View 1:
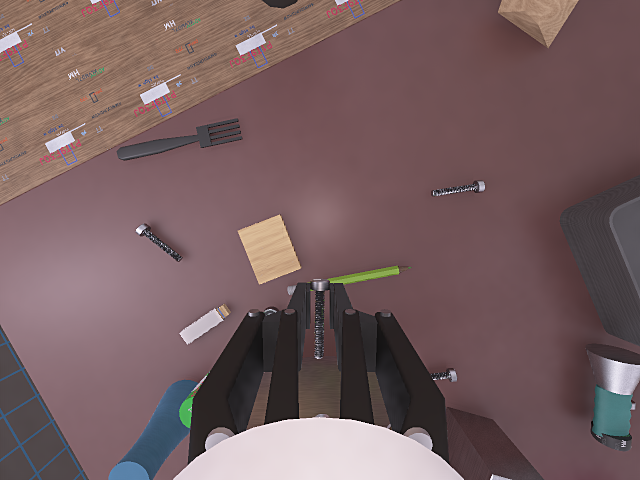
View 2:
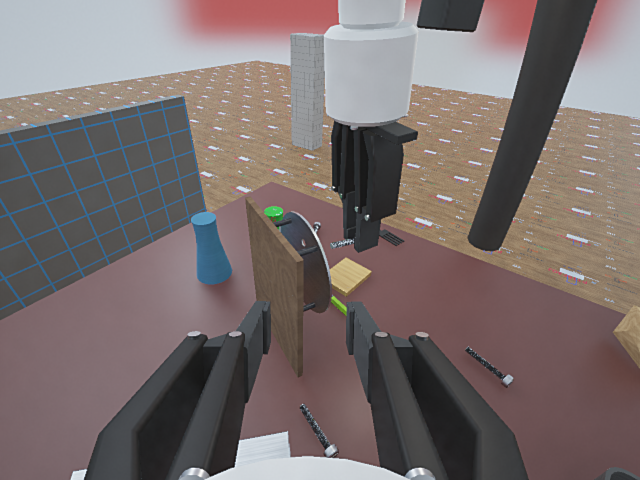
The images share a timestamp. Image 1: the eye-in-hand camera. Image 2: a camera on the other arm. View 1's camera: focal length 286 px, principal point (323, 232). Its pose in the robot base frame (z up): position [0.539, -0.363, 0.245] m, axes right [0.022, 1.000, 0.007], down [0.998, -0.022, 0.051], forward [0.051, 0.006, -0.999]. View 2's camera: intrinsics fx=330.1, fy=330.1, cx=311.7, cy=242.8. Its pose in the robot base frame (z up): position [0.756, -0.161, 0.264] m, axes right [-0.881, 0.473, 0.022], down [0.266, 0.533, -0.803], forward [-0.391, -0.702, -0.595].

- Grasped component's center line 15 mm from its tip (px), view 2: (345, 242)
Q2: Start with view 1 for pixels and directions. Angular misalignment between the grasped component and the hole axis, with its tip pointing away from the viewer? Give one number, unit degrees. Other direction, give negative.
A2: -4
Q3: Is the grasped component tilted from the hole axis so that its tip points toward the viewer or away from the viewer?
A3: Toward
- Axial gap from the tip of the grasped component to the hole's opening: 28.0 mm
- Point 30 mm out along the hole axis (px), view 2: (334, 232)
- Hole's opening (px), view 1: (322, 419)
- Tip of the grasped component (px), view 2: (331, 245)
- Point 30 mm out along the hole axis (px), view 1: (319, 366)
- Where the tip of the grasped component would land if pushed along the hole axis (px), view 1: (320, 402)
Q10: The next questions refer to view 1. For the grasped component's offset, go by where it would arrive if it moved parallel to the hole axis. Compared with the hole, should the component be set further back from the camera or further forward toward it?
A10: Further forward
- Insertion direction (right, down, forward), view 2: [-0.87, 0.28, -0.40]
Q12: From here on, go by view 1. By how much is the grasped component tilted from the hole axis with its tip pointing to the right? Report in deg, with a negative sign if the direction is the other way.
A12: -3
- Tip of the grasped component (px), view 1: (318, 356)
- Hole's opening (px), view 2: (305, 242)
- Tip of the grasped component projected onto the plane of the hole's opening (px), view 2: (304, 254)
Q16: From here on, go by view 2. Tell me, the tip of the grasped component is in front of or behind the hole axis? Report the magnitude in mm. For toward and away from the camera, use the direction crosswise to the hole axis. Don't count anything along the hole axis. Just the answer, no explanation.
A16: 10.2 mm behind
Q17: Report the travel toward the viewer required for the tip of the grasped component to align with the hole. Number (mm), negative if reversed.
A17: 10.2
